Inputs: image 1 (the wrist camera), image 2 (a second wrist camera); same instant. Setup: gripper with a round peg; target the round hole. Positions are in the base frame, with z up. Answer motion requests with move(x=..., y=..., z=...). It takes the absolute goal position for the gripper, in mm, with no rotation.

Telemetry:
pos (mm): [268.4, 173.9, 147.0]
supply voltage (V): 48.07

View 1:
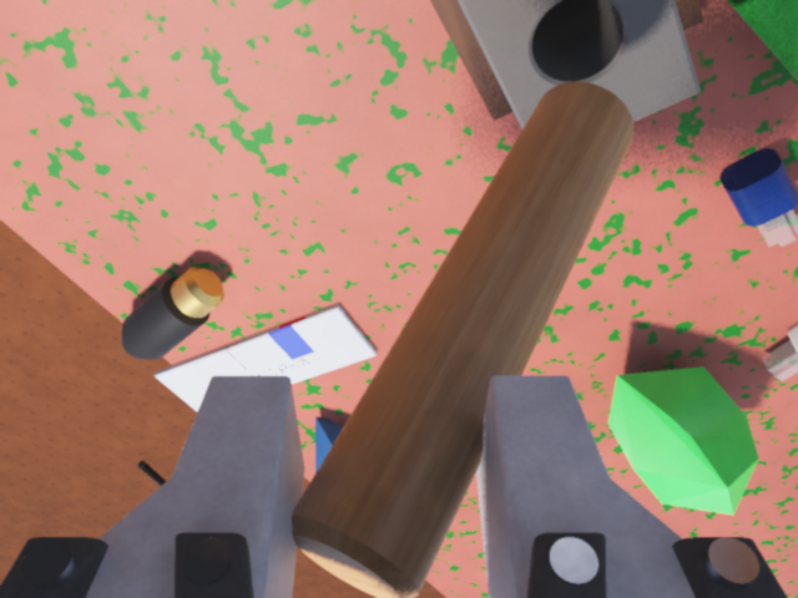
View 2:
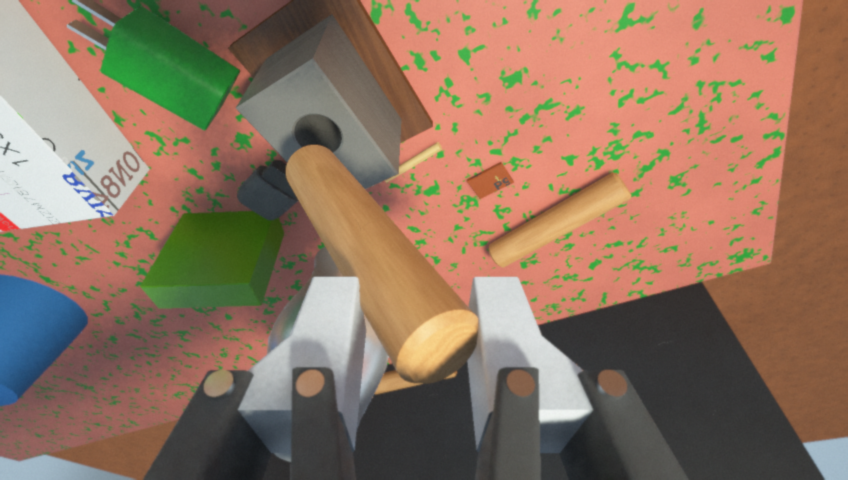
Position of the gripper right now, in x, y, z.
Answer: [268.4, 173.9, 147.0]
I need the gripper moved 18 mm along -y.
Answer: move(x=268.4, y=155.9, z=147.0)
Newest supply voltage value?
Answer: 48.07 V
